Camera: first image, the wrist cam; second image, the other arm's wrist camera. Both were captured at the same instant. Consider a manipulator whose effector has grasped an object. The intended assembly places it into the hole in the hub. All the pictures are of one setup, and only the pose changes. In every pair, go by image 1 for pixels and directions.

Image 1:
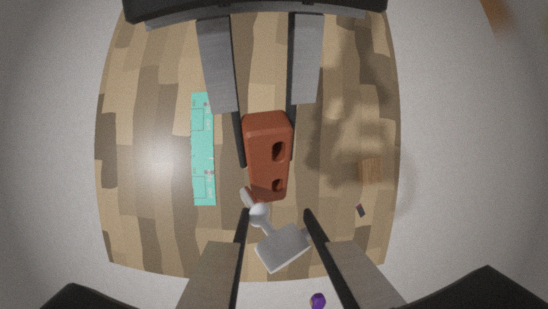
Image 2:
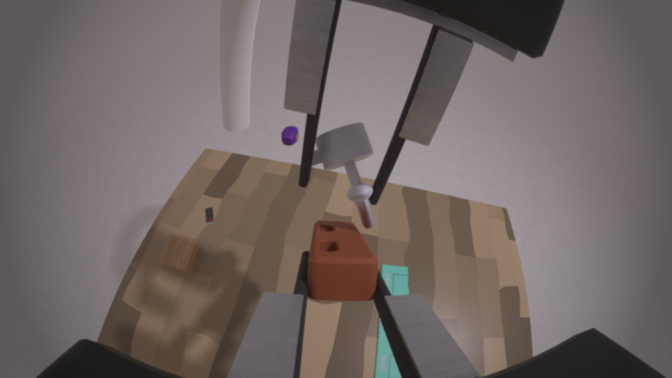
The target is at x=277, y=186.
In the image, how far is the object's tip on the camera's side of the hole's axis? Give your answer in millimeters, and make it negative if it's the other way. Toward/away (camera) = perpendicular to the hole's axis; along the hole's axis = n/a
6.1

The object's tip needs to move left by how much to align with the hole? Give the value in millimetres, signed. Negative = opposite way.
-25.9

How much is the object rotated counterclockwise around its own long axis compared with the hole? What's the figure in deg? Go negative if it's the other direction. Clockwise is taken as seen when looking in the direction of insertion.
0.0

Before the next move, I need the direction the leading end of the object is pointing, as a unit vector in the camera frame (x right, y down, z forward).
[-0.55, -0.66, 0.51]

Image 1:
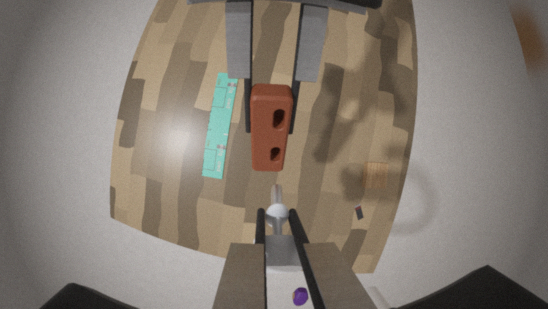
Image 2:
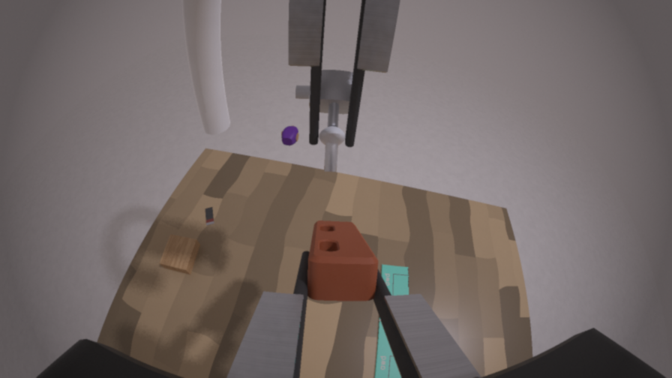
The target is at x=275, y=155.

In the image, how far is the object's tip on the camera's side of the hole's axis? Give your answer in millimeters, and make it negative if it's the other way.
0.0

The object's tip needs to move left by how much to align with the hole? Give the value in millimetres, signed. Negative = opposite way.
0.0

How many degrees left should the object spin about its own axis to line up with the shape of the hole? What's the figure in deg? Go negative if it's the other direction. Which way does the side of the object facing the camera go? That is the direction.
0.0

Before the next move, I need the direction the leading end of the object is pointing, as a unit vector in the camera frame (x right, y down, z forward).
[-0.01, -0.75, 0.66]

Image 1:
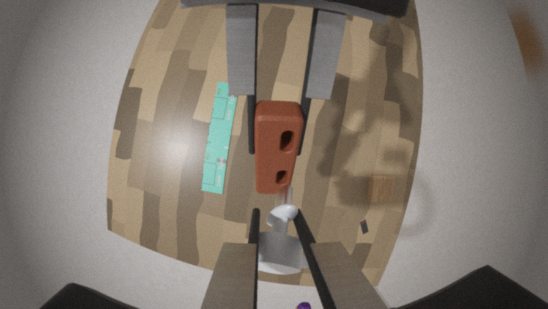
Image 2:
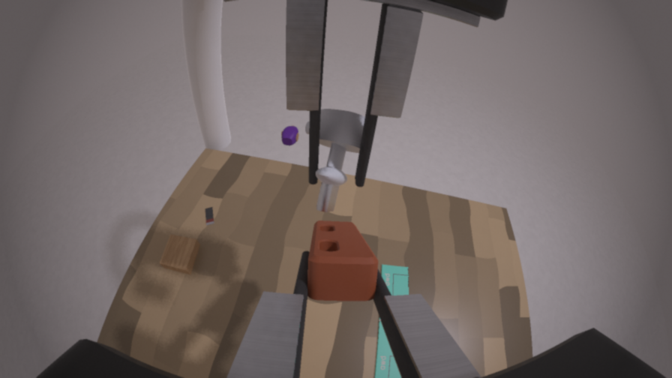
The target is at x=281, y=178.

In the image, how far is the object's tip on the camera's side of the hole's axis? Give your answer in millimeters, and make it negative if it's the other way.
-1.6

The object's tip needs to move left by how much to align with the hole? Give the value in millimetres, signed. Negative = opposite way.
1.7

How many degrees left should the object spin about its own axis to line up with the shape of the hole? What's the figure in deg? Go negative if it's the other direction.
23.4

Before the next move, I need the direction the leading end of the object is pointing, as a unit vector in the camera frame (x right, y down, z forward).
[0.15, -0.72, 0.68]

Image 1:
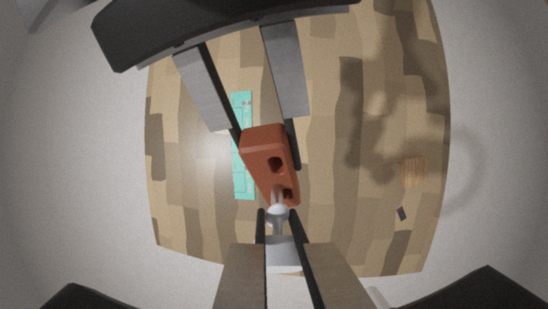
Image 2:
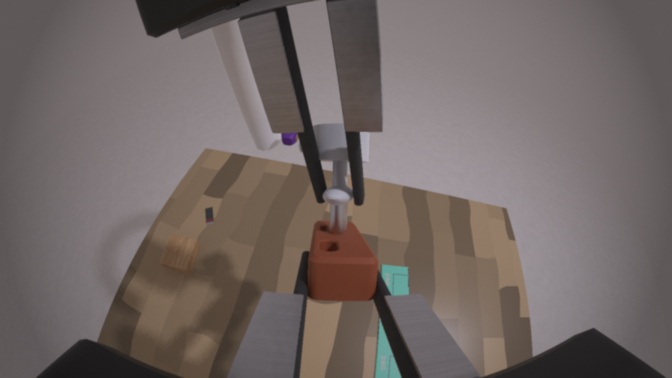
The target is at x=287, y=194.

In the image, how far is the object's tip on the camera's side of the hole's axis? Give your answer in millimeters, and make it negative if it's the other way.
8.3

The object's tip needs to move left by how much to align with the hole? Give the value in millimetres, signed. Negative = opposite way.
-8.1

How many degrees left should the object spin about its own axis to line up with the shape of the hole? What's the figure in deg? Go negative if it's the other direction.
19.1

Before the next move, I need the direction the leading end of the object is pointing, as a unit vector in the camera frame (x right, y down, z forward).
[-0.01, -0.75, 0.66]

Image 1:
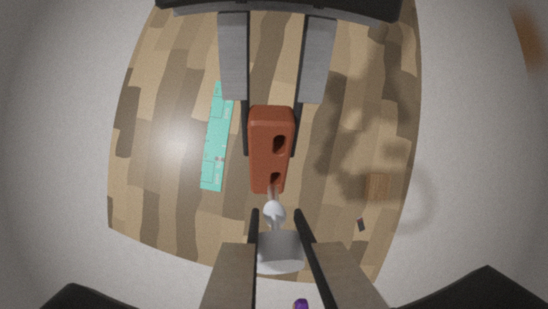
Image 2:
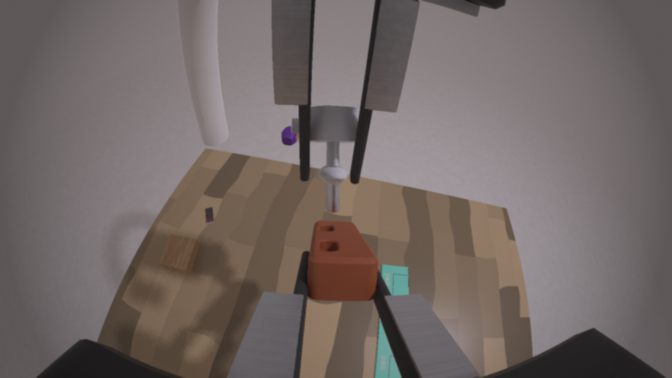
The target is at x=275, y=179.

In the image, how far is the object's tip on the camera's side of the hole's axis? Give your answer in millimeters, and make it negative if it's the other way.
1.9

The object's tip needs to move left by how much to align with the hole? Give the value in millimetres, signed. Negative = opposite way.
-2.1

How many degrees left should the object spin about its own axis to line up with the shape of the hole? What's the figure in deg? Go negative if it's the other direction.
-9.0

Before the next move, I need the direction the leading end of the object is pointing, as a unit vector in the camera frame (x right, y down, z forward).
[-0.06, -0.67, 0.74]
